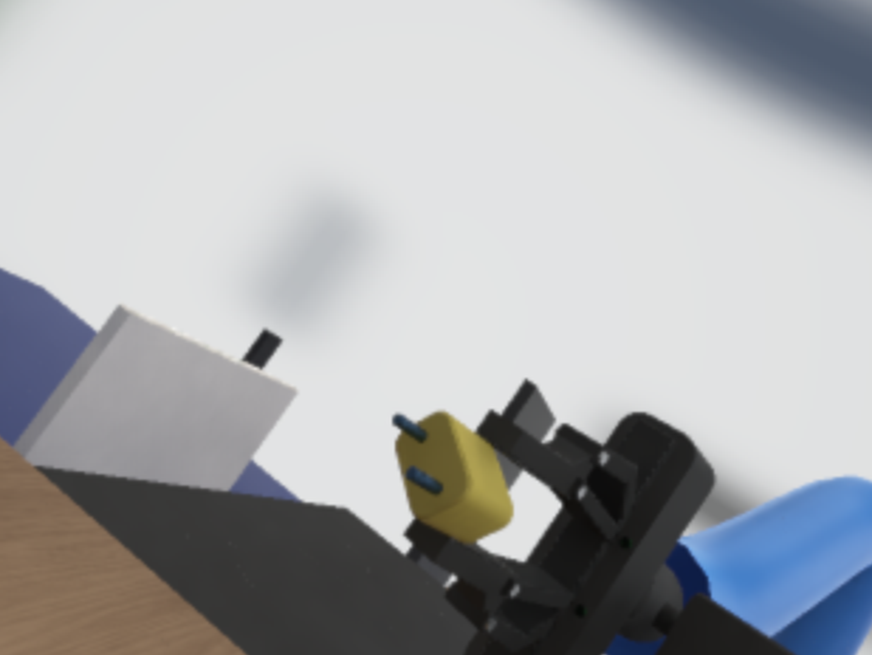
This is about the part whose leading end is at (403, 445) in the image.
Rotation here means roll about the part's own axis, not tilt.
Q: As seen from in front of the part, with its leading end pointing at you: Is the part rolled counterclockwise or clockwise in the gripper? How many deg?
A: 32° clockwise

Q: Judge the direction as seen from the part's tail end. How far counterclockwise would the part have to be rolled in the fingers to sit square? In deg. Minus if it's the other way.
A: -32

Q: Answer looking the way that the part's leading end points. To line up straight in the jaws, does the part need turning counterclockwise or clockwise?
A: clockwise

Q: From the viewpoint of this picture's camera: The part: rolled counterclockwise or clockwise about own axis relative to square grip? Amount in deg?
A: 32° clockwise
